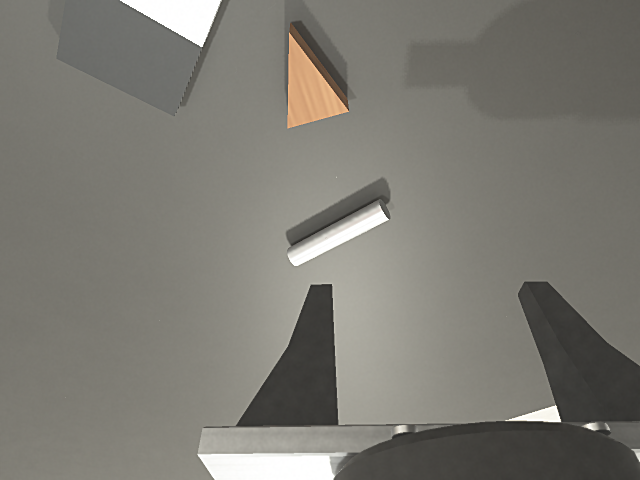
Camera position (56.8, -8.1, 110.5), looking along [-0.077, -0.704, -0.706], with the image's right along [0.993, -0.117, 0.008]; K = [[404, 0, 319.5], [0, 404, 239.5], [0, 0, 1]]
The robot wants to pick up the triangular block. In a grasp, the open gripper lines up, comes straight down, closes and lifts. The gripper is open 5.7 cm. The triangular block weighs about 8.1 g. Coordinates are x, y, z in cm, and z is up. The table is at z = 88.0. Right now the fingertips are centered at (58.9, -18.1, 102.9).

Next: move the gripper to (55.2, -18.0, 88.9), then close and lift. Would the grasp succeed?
Yes.

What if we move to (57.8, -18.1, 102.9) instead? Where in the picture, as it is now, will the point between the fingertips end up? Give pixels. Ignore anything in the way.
(388, 291)

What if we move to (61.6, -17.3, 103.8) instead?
(536, 288)

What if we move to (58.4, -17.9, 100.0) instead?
(396, 220)

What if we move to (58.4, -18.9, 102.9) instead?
(408, 306)
